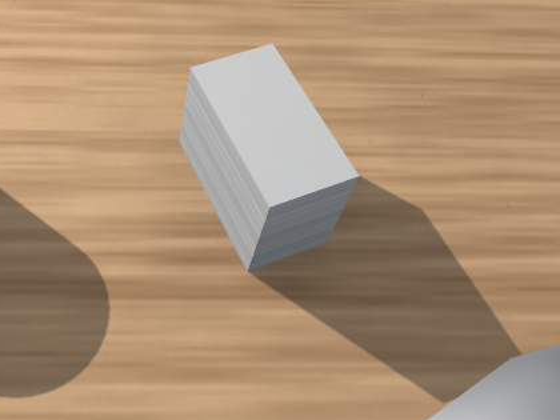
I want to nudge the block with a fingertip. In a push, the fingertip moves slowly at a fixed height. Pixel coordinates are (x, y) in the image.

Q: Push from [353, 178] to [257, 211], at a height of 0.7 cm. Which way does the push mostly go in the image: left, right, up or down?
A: left

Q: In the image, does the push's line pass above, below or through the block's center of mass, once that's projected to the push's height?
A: Below it

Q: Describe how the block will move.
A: It slides, and turns clockwise by about 30° (seen from above).
